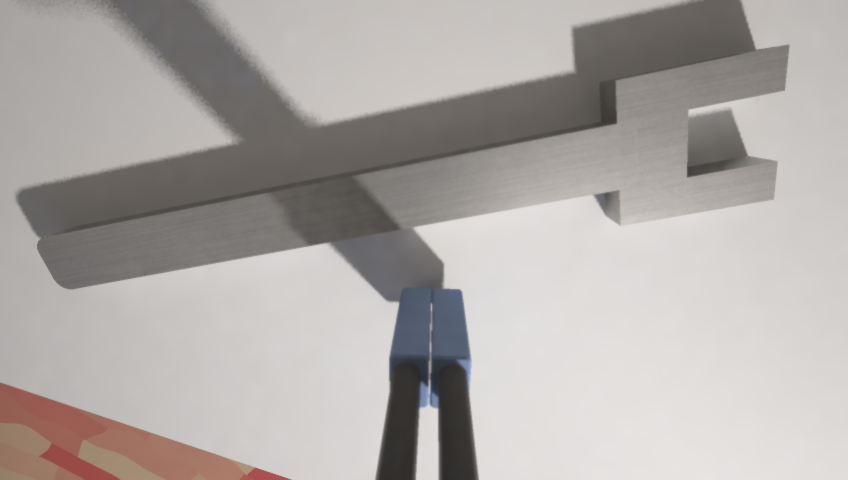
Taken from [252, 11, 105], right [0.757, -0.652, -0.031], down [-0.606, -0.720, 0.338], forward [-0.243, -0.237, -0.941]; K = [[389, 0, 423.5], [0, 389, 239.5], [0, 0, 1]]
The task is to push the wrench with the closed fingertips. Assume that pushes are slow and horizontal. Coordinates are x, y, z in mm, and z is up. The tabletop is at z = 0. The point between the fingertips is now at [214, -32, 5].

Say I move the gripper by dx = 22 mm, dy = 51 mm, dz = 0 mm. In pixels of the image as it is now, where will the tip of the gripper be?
[365, 118]

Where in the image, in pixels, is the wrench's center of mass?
[415, 192]

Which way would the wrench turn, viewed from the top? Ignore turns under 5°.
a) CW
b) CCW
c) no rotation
a
